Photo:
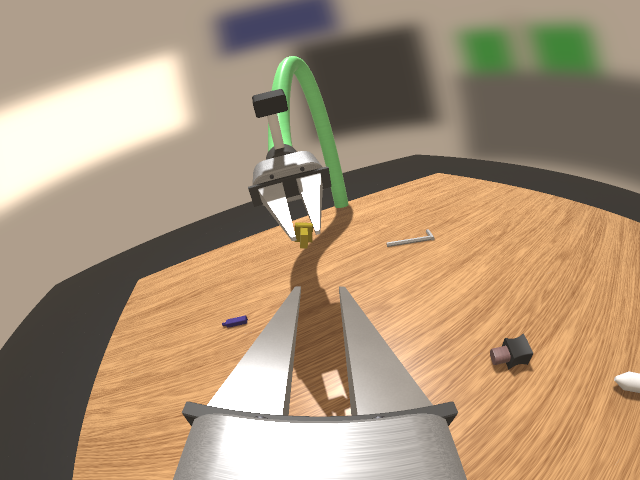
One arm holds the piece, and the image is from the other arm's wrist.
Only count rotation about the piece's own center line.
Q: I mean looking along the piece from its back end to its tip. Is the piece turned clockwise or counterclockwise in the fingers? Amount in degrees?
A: Counterclockwise, 16 degrees

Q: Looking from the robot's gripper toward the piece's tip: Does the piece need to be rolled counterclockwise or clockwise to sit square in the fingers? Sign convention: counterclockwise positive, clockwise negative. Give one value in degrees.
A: -16
